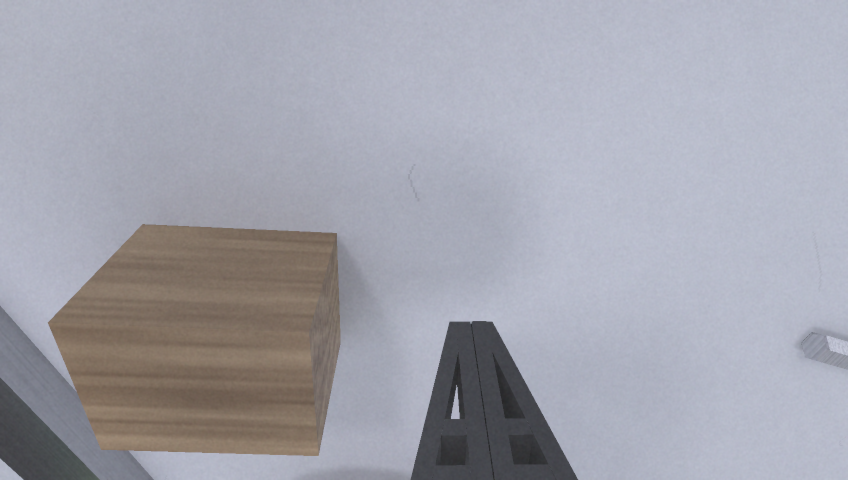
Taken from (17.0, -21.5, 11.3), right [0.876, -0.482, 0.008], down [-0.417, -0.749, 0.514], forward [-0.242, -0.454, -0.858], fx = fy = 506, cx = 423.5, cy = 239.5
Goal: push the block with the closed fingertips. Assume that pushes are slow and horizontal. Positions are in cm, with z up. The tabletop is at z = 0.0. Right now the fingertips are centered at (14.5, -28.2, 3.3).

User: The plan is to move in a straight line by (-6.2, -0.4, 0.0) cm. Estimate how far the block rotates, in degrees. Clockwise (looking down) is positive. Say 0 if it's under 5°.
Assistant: 38

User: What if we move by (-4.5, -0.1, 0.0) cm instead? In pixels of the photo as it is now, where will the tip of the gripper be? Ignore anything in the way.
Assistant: (296, 409)

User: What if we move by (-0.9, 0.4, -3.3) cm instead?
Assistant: (420, 254)
